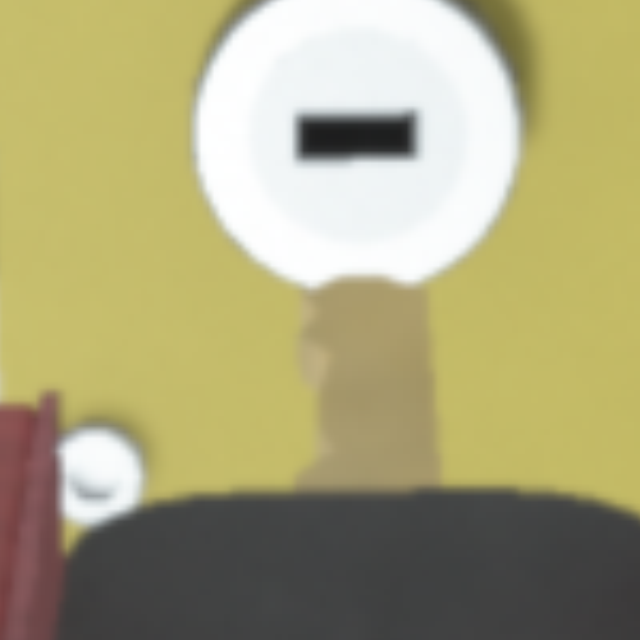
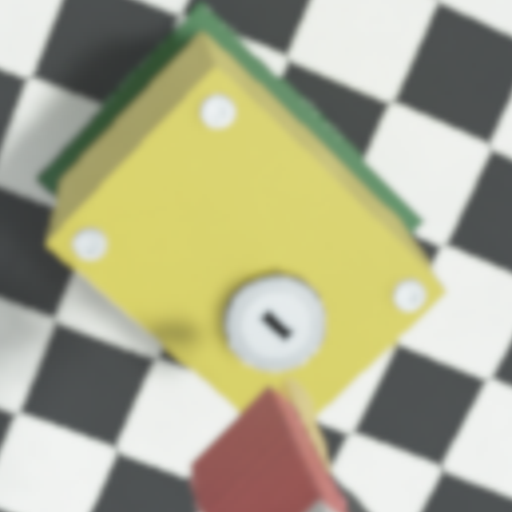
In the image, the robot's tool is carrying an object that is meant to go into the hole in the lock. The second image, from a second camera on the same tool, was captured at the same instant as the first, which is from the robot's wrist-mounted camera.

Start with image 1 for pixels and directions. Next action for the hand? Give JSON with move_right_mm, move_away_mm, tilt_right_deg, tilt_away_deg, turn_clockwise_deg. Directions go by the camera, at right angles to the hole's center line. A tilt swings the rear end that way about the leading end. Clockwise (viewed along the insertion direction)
{"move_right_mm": -0.1, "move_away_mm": 0.1, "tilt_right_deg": 0, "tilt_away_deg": 0, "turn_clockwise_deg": 0}
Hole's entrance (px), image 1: (356, 136)
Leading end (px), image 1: (361, 293)
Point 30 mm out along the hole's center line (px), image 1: (360, 302)
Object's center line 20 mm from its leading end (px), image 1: (365, 431)
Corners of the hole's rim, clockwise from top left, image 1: (293, 111), (419, 109), (420, 160), (294, 162)
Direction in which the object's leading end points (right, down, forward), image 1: [0.03, -0.10, 1.00]
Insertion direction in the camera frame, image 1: [0.03, -0.09, 1.00]
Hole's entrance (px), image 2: (276, 325)
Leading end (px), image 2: (293, 387)
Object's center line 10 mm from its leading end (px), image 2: (300, 412)
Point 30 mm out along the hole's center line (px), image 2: (294, 389)
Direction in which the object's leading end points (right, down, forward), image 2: [0.05, -0.37, 0.93]
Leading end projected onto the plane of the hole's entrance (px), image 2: (275, 325)
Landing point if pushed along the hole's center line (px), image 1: (357, 134)

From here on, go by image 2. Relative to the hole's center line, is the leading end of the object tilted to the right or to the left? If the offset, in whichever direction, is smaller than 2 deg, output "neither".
neither
